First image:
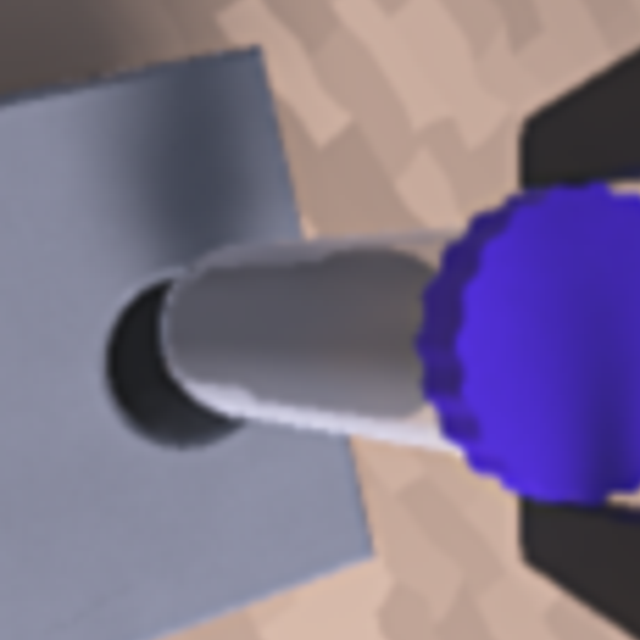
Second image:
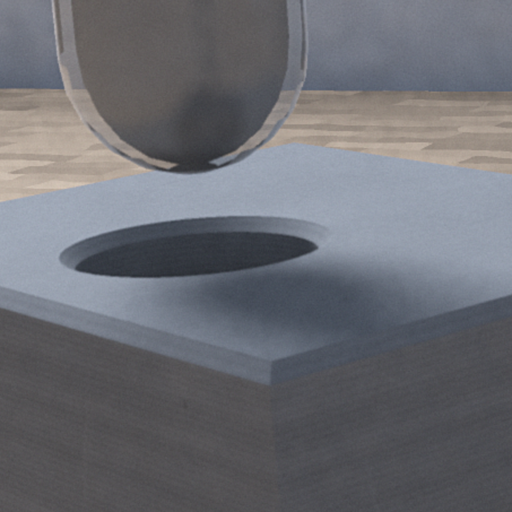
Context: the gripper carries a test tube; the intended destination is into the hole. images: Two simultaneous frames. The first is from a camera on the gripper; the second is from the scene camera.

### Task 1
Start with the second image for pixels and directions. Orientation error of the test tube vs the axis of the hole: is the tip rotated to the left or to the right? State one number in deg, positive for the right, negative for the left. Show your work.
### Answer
Tip at (193, 168)
10 mm back along its center line: (184, 63)
If it were straight, that would be at (184, 62)
The difference has a component of 0.7 px to the right
At about 10.78 px/mm, that's 0.7 / 10.78 = 0.1 mm
Its rear end leans asin(0.1 / 10) = 1° that way, so its tip points to the left
Final answer: -1

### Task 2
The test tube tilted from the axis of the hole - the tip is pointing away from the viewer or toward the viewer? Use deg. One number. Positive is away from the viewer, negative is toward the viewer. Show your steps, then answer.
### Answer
If it were straight, the test tube would be seen about 80° from end-on
It's seen about 76° from end-on
Its rear end leans 80 - 76 = 4° toward the viewer, so its tip points away from the viewer
Final answer: 4

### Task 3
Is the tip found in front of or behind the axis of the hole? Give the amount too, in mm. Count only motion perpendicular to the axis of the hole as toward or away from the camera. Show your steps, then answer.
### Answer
The second image: tip at (193, 168), hole at (196, 245)
The first image: tip at (218, 328), hole at (188, 358)
Let g be the gap along the axis, d the offset away from the second image's camera, and s the offset to the right in the second image
s ≈ 0.4 mm
In the second image it looks 7.3 mm out along the axis: 0.98 g + 0.21 d = 7.3
In the first image it looks -5.3 mm across the axis (down is positive): 1.0 d - 0.02 s = -5.3
Solving: g = 8.6 mm, d = -5.3 mm
Final answer: 5.3 mm in front
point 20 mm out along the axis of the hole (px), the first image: (237, 373)
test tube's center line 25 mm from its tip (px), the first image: (289, 331)
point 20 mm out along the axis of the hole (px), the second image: (177, 40)
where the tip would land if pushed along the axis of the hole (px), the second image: (201, 256)
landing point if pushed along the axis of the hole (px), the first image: (197, 323)
